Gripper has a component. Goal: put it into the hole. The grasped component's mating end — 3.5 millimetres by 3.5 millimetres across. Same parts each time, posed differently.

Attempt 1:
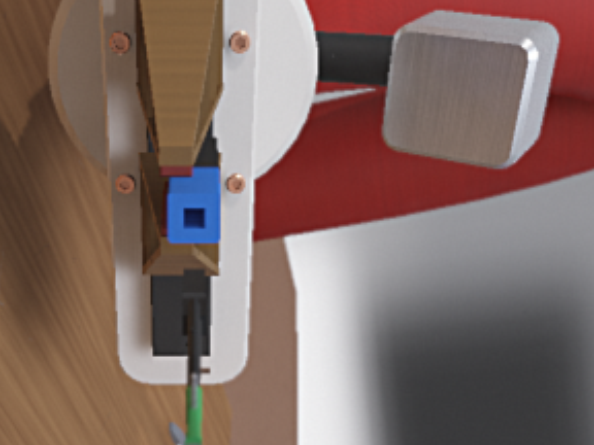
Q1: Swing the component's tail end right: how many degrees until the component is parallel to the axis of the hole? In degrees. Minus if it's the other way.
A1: 0

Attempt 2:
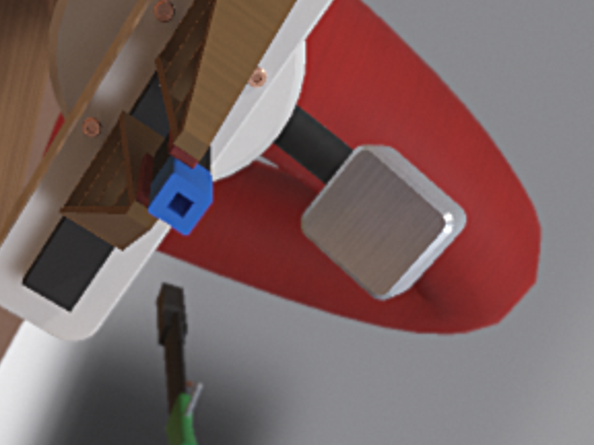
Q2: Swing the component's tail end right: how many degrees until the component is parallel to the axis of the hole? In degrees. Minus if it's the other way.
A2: -3

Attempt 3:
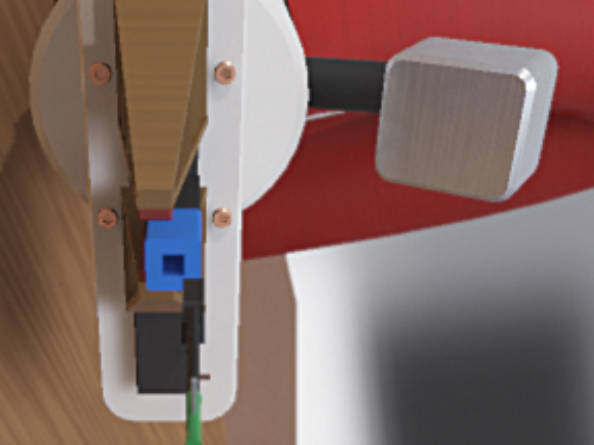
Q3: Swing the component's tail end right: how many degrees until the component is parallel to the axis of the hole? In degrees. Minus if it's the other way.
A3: 0

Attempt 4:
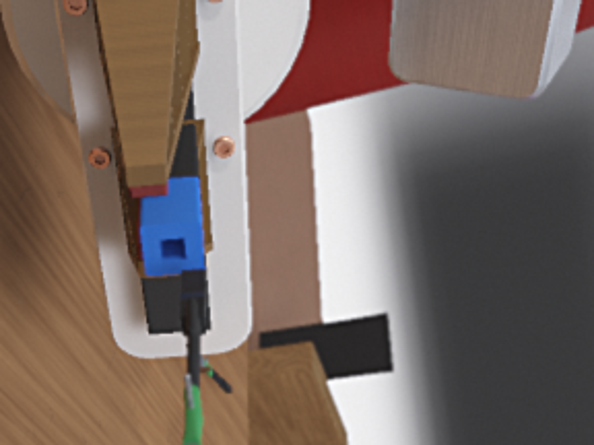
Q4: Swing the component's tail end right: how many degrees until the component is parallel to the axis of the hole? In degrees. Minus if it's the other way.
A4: 1

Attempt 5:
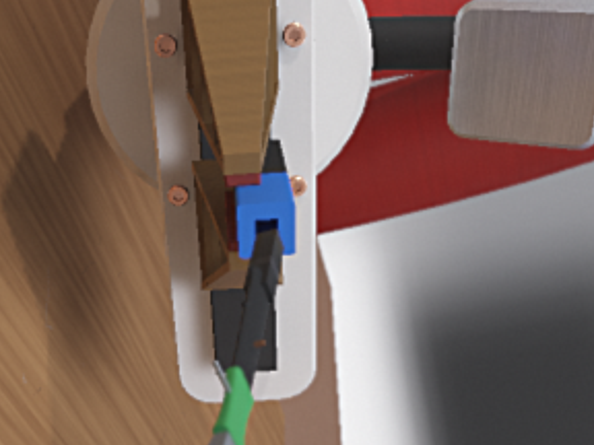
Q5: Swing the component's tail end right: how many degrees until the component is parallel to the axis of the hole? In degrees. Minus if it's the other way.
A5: 10

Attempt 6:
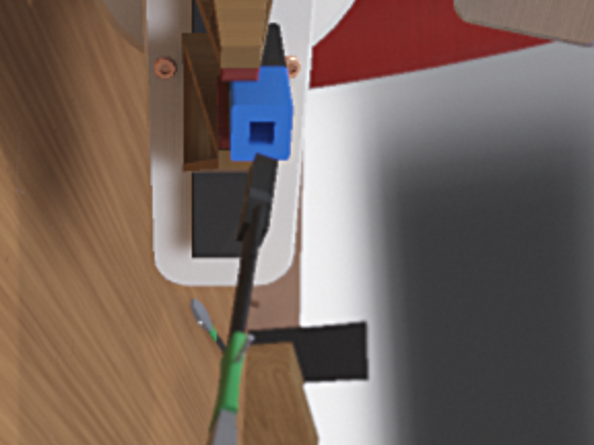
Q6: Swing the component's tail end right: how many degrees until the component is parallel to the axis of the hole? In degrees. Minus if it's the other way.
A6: 9
